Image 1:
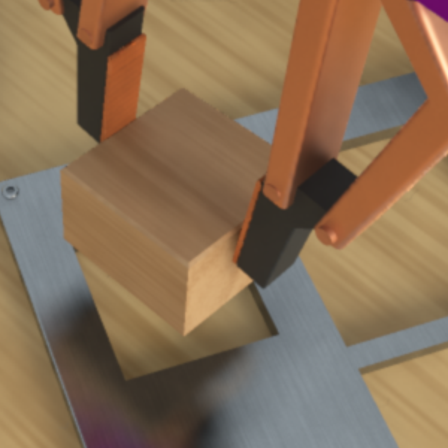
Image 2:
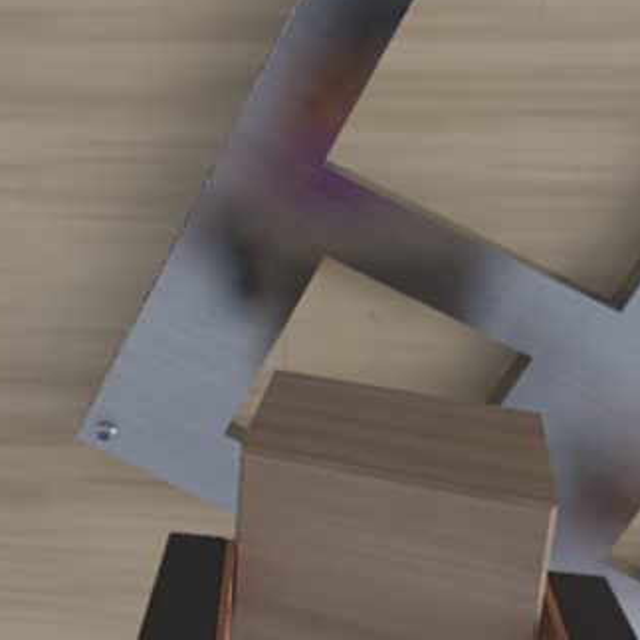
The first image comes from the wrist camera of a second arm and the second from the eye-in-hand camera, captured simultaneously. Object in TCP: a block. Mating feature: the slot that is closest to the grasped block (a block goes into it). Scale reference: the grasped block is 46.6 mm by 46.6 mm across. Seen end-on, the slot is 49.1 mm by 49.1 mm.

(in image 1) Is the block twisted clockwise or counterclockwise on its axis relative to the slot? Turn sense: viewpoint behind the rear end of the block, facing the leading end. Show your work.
Across its leading end, its midline runs from (125, 200) to (241, 288)
Matched to the slot, that would run from (151, 188) to (213, 302)
So it's rolled about 24° counterclockwise
Answer: Counterclockwise
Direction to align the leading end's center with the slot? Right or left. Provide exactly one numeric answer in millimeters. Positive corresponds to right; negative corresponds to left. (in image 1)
0.6
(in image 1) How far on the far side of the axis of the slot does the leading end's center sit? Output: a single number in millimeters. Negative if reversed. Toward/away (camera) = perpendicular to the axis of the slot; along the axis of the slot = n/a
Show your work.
Image 1: leading end at (180, 242), slot at (172, 287)
Image 2: leading end at (391, 503), slot at (373, 397)
Let g be the gap along the axis, d the offset away from image 1's camera, and s the offset to the right in image 1
s ≈ -0.6 mm
In image 1 it looks 12.9 mm out along the axis: 0.49 g + 0.87 d = 12.9
In image 2 it looks 19.1 mm out along the axis: 0.52 g - 0.8 d - 0.32 s = 19.1
Solving: g = 31.7 mm, d = -3.0 mm
Answer: -3.0
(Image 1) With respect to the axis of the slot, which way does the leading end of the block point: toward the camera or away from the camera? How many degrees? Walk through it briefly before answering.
Leading end at (180, 242)
20 mm back along its center line: (183, 194)
If it were straight, that would be at (189, 204)
The difference has a component of 9.0 px away from the camera
At about 3.11 px/mm, that's 9.0 / 3.11 = 2.9 mm
Its rear end leans asin(2.9 / 20) = 8° that way, so its leading end points toward the camera
Answer: 8 degrees toward
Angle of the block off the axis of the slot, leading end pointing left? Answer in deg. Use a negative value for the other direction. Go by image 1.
-6
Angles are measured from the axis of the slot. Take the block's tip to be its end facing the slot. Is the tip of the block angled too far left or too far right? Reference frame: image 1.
Too far right
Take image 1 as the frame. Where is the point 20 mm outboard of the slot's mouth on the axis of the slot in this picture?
(180, 254)
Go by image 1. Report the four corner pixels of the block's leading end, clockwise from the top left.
(68, 240), (178, 161), (295, 244), (183, 334)
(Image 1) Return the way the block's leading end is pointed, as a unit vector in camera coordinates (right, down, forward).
[0.07, 0.67, 0.74]
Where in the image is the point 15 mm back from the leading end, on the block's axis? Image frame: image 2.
(385, 552)
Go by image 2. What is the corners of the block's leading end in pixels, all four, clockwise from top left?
(280, 372), (534, 414), (502, 634), (265, 581)
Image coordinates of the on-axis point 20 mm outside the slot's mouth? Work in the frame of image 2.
(380, 451)
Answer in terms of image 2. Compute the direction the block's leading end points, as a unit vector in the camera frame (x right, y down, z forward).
[0.27, -0.21, 0.94]
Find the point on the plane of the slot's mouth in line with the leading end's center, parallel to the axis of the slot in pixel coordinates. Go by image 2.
(377, 409)
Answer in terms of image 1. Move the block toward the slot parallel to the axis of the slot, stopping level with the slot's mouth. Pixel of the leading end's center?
(168, 295)
